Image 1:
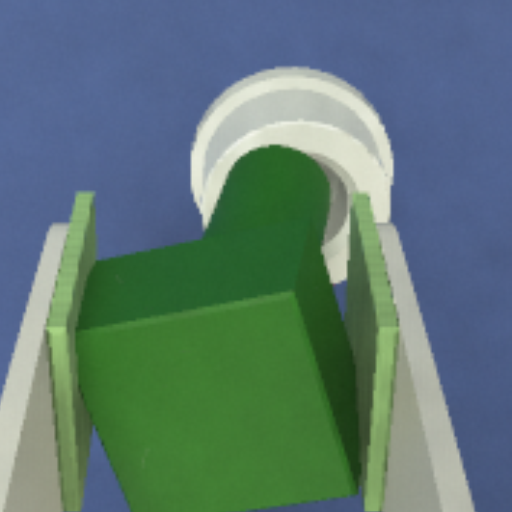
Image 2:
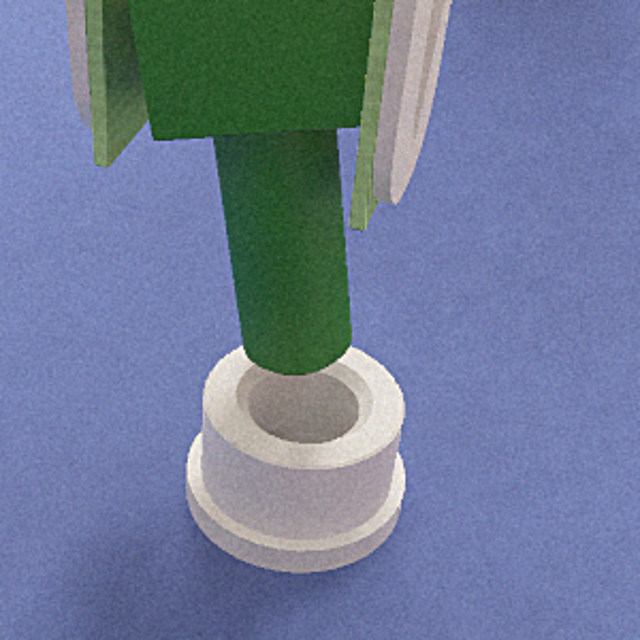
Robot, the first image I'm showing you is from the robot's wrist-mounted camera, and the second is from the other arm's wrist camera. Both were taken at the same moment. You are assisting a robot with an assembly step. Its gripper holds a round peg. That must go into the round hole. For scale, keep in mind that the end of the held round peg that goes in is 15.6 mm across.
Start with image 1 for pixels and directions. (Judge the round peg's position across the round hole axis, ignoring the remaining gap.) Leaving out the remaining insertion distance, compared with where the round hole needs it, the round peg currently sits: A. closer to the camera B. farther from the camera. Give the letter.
A
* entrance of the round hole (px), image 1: (296, 210)
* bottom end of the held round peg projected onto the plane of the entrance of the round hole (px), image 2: (296, 370)
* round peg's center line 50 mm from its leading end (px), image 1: (221, 377)
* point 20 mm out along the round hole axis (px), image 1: (304, 272)
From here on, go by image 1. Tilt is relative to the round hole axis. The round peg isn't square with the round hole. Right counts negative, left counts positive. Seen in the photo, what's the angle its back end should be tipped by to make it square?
-10°
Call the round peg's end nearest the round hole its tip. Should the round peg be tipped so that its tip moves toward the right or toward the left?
Its tip should move toward the left.
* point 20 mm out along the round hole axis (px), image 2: (317, 282)
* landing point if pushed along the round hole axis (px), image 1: (278, 179)
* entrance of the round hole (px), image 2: (304, 396)
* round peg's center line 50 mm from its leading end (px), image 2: (261, 10)
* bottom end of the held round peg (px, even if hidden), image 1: (279, 189)
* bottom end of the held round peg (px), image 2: (298, 350)
